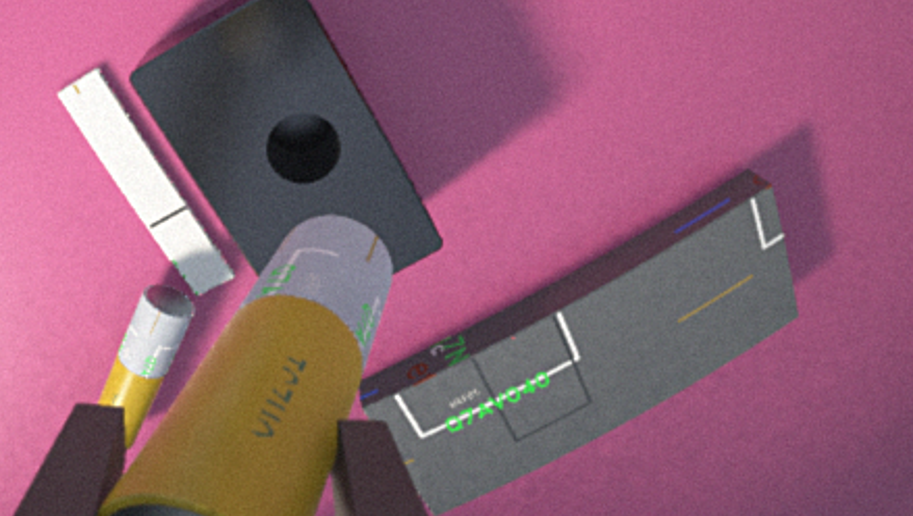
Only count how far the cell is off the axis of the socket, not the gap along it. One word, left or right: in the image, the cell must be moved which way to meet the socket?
left

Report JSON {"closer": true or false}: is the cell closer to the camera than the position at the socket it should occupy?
{"closer": true}

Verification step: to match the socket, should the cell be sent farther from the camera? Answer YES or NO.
YES

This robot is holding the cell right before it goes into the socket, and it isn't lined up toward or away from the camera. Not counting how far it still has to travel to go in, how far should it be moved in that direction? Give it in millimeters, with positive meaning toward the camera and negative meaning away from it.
-11 mm

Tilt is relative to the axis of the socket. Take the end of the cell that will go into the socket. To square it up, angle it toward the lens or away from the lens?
Toward the lens

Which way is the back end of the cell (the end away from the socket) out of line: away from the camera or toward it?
Toward it

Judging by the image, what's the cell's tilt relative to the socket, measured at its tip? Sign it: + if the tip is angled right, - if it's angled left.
16°

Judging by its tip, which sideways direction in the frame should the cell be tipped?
Left

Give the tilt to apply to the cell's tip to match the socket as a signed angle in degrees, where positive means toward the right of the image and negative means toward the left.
-16°
